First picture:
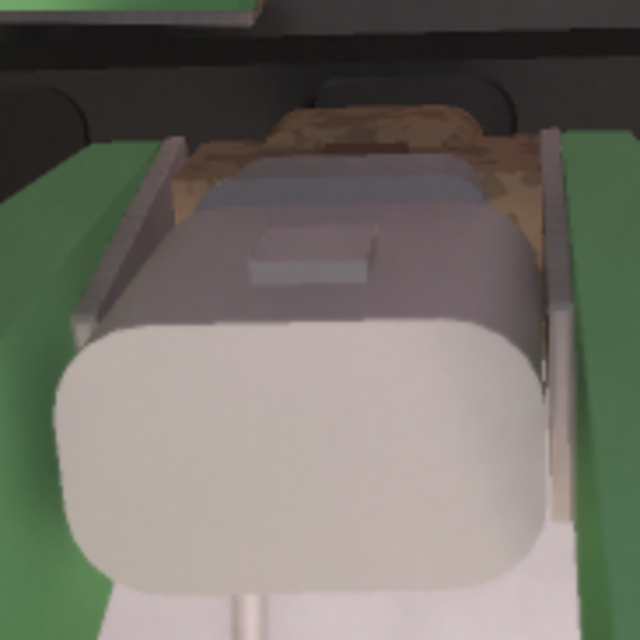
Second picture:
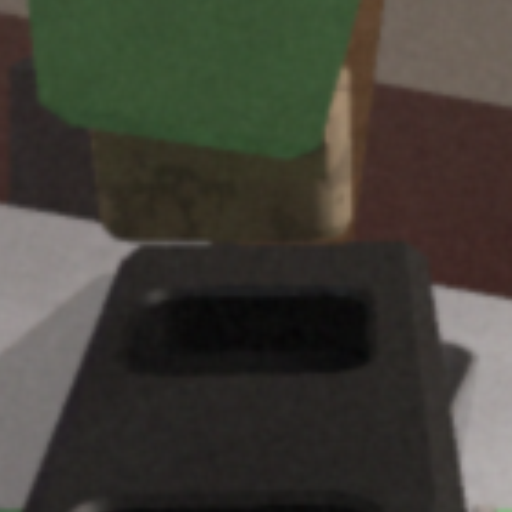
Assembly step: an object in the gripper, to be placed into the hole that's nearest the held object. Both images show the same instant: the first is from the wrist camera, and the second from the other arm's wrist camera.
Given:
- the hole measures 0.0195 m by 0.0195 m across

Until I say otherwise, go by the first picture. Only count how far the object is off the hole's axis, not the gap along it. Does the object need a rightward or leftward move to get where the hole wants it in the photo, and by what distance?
Rightward, 2.1 mm
